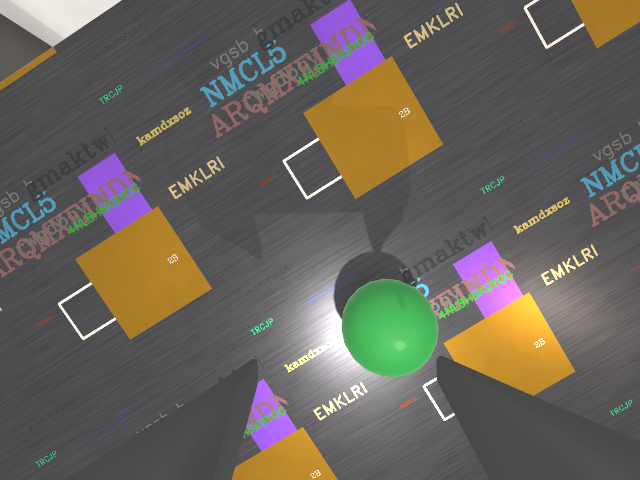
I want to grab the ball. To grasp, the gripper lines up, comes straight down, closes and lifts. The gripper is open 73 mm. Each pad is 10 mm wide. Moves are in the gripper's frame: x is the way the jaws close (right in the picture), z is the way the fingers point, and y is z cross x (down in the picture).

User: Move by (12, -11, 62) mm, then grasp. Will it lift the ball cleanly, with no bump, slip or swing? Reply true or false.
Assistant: false

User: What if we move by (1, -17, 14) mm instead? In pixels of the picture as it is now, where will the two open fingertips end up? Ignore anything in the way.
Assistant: (264, 318) and (426, 315)

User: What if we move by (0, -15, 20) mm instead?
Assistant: (265, 318) and (421, 315)
